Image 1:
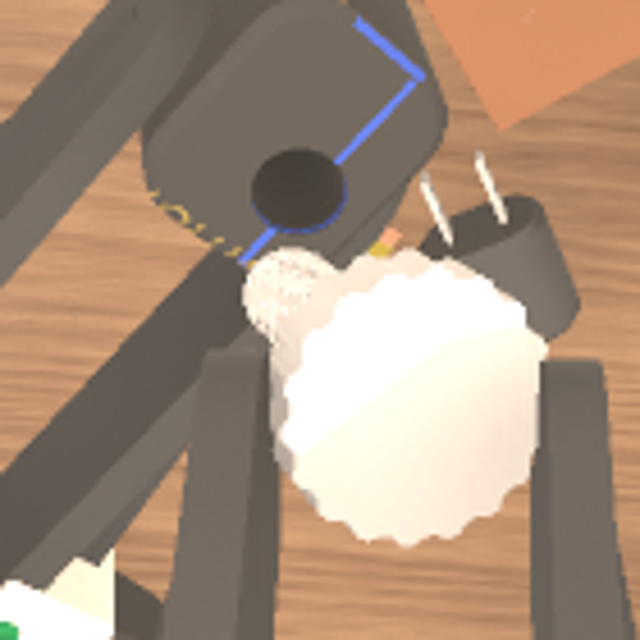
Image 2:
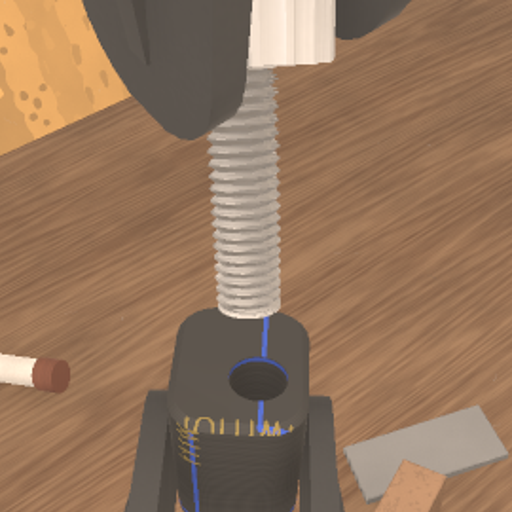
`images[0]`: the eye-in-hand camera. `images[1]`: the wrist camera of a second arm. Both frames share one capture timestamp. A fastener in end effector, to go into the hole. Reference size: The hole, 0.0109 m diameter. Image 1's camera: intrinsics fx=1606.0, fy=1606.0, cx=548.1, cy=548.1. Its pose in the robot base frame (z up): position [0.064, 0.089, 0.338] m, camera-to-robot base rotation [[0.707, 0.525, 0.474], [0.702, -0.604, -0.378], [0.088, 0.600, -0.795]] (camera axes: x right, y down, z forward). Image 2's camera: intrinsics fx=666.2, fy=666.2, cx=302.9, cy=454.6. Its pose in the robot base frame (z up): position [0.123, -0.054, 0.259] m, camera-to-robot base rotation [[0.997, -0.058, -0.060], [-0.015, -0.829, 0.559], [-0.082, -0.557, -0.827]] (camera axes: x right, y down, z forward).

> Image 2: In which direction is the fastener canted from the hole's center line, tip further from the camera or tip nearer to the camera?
Nearer

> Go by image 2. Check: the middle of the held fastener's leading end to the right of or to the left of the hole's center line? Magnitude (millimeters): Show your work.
Tip at [249, 307], hole at [258, 378]
Gap along the axis ≈ 19.1 mm
Pushed straight in, it lands at [247, 389]
Its miss has a component of 10.5 px to the left
Scale that way ≈ 5.58 px/mm
Offset = 10.5 / 5.58 = 1.9 mm
Answer: 1.9 mm left

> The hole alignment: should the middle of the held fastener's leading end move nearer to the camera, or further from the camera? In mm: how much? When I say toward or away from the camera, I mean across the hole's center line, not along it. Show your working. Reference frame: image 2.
Image 2: tip at [249, 307], hole at [258, 378]
Image 1: tip at [289, 293], hole at [299, 192]
Let g be the gap along the axis, d the offset away from image 2's camera, and s the offset to the right in image 2
s ≈ -1.9 mm
In image 2 it looks 10.8 mm out along the axis: 0.67 g + 0.74 d + 0.01 s = 10.8
In image 1 it looks 9.7 mm out along the axis: 0.5 g - 0.55 d + 0.67 s = 9.7
Solving: g = 19.1 mm, d = -2.6 mm
Answer: 2.6 mm further

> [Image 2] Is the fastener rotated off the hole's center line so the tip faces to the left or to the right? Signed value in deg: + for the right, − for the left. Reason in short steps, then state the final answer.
Tip at [249, 307]
20 mm back along its center line: [244, 169]
If it were straight, that would be at [251, 191]
The difference has a component of 8.9 px to the left
At about 7.46 px/mm, that's 8.9 / 7.46 = 1.2 mm
Its back end leans asin(1.2 / 20) = 3° that way, so its tip points to the right
Answer: 3
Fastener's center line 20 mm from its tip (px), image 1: [348, 345]
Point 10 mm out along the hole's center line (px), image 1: [309, 239]
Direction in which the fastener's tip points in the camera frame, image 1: [-0.41, -0.37, 0.83]
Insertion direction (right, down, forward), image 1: [-0.22, -0.66, 0.72]
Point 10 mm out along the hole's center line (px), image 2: [260, 338]
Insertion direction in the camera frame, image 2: [-0.08, 0.58, 0.81]
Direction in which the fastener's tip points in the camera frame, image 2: [-0.01, 0.83, 0.56]
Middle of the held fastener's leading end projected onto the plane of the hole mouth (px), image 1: [270, 200]
